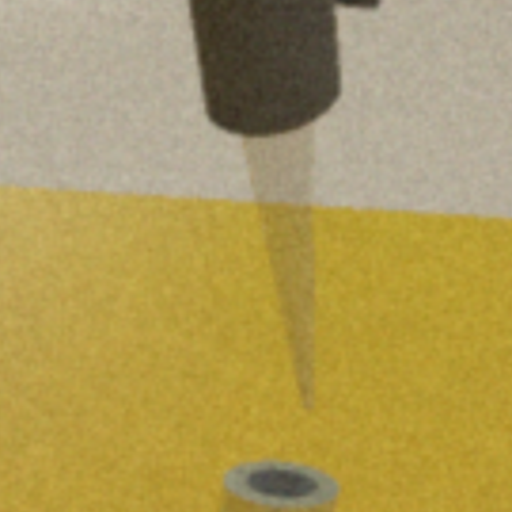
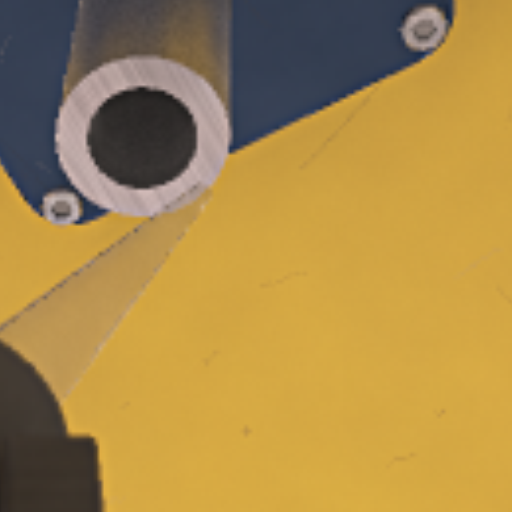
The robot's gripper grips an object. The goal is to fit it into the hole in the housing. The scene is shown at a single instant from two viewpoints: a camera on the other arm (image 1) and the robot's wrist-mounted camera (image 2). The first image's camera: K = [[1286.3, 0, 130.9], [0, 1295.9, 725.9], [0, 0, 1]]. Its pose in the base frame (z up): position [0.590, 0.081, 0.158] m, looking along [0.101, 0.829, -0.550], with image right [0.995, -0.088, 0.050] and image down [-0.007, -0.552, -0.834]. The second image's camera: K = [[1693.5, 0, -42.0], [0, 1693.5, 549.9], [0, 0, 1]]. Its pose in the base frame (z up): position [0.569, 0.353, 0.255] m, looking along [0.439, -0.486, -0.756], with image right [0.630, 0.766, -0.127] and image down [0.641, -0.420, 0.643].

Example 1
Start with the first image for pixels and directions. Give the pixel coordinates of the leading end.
(309, 406)

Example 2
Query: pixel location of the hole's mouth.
(281, 483)

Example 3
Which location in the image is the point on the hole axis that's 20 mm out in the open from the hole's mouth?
(294, 371)

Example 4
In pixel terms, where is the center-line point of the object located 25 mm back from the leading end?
(294, 279)

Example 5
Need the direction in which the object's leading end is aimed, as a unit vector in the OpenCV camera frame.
[0.20, 0.63, 0.75]

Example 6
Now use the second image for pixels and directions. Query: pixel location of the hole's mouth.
(142, 139)

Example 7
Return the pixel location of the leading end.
(203, 192)

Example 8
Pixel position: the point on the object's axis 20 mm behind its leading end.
(129, 265)

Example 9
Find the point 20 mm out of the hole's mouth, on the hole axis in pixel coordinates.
(133, 222)

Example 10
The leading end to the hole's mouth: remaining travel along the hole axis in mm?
12.1 mm

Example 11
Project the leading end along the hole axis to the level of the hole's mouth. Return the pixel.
(205, 142)

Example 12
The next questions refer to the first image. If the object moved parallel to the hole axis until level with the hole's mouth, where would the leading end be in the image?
(300, 471)

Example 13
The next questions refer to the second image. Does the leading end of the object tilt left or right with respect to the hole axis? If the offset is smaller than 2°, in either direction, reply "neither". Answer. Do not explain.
right

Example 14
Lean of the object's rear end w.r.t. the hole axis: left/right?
left

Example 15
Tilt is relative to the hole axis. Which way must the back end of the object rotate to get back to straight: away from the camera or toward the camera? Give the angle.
Away from the camera, 3°
